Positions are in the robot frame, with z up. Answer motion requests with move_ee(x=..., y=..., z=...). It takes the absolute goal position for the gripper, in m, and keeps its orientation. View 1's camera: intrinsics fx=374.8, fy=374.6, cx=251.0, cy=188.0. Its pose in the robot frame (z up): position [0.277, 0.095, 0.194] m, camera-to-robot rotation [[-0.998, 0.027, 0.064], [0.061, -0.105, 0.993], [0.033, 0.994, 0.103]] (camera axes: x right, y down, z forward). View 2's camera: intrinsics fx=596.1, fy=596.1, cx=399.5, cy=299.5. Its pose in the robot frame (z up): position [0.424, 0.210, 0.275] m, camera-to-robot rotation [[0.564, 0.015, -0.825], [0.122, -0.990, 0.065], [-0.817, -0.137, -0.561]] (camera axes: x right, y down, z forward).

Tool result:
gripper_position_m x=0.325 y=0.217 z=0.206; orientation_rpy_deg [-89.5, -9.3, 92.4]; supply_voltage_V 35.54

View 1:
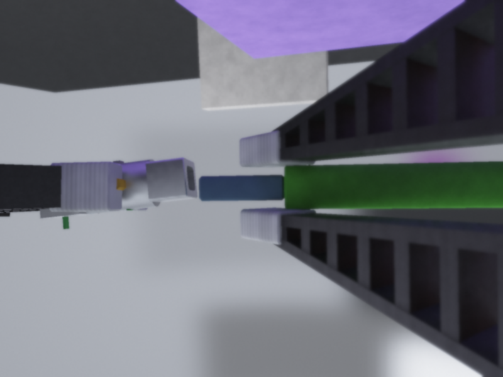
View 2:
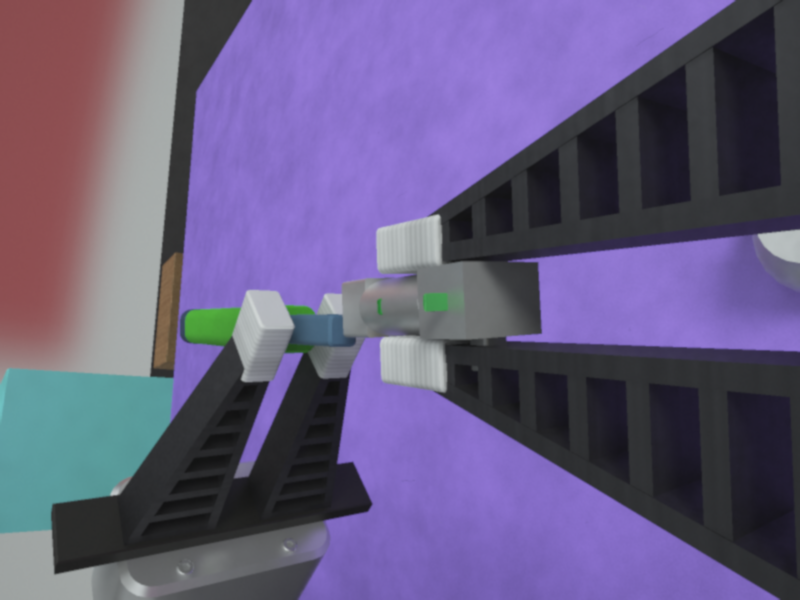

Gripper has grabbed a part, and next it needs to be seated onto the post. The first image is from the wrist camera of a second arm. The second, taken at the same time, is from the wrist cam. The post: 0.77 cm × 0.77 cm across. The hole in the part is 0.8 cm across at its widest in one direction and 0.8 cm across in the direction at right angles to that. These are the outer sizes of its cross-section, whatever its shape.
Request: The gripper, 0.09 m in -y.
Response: move_ee(x=0.325, y=0.127, z=0.206)
